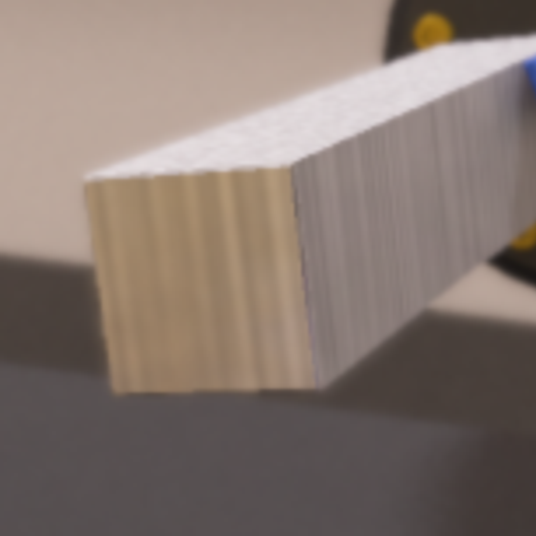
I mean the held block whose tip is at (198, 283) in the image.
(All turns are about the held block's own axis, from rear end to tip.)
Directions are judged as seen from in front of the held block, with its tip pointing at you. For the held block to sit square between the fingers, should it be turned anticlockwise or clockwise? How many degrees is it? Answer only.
20.2° anticlockwise

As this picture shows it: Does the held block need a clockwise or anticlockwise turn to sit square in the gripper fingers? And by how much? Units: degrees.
20.2° anticlockwise
